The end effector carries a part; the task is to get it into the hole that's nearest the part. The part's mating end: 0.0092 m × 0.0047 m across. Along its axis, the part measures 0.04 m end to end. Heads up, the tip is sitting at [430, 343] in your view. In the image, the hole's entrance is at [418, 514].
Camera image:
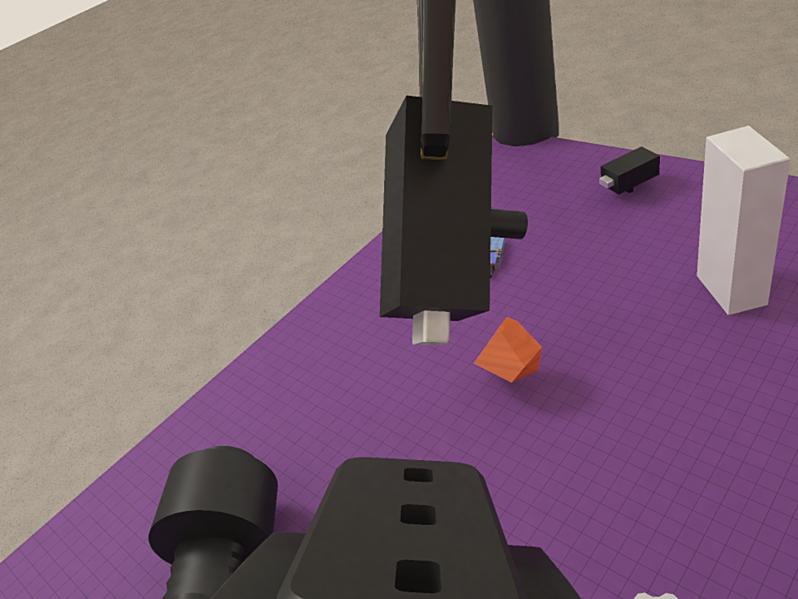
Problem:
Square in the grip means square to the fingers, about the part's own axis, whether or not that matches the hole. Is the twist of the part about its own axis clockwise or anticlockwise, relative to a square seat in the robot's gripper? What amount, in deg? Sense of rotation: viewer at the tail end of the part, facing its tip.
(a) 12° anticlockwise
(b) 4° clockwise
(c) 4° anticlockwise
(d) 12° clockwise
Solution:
a

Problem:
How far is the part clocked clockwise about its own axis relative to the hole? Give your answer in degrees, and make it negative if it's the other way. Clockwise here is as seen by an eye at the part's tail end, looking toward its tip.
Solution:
-13

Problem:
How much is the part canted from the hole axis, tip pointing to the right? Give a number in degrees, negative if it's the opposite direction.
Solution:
1

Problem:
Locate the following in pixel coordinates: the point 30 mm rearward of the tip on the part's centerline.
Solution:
[434, 176]

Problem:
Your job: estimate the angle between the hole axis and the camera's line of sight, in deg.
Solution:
72°

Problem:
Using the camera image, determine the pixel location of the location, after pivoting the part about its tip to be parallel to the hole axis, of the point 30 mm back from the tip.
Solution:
[438, 170]

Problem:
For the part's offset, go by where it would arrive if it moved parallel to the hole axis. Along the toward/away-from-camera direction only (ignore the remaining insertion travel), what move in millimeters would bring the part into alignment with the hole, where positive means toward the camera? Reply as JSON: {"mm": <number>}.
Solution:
{"mm": 2.0}

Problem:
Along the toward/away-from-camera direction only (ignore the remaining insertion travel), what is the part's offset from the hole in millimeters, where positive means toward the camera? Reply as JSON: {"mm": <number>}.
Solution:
{"mm": -2.0}

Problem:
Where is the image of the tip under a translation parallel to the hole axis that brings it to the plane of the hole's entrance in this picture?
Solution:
[422, 510]

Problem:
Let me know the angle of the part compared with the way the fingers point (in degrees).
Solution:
0°

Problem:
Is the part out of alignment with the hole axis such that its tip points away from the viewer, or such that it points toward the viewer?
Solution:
toward

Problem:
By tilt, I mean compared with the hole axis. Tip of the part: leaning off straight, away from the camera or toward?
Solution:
Toward

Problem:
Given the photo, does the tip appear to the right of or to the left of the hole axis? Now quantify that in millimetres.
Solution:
right, 0.6 mm

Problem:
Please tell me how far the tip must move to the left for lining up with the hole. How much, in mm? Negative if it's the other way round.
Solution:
0.6

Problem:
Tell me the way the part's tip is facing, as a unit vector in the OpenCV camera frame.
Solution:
[-0.03, 0.99, -0.13]
